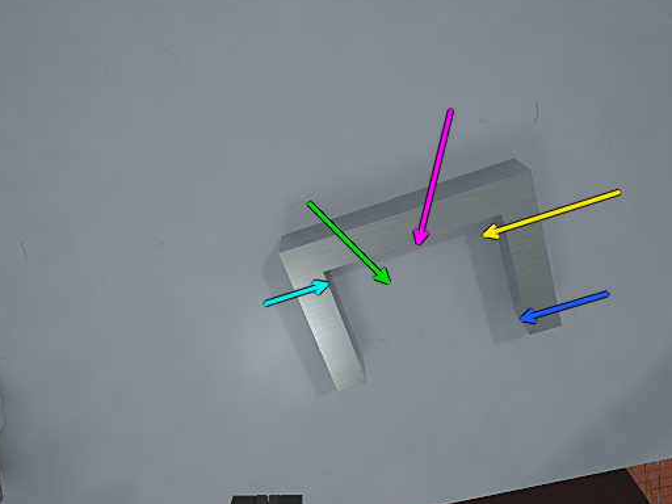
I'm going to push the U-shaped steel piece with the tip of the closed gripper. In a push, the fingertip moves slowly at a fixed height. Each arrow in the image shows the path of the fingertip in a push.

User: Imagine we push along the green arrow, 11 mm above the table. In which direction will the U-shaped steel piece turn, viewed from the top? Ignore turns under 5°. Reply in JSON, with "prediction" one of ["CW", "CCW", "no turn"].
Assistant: {"prediction": "CCW"}
